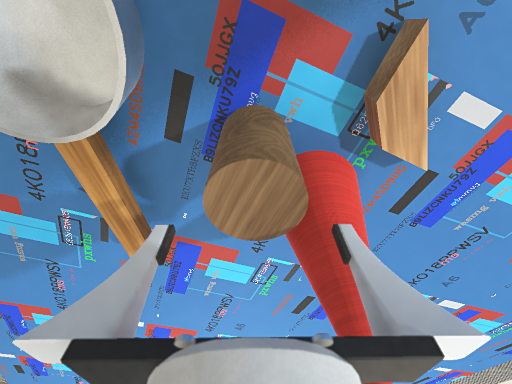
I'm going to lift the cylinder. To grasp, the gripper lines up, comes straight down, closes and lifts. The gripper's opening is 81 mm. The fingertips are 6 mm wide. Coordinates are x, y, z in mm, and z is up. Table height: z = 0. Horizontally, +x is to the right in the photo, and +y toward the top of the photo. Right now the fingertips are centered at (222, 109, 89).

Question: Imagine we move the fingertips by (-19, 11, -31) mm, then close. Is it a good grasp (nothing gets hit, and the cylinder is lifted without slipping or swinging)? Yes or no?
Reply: No

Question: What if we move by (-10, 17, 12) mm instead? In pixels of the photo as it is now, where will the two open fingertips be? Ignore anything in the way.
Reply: (136, 220) and (324, 219)

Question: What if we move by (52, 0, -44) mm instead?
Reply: (270, 180) and (391, 180)

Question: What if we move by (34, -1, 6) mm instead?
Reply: (240, 237) and (402, 236)

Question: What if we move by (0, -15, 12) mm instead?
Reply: (174, 265) and (332, 264)
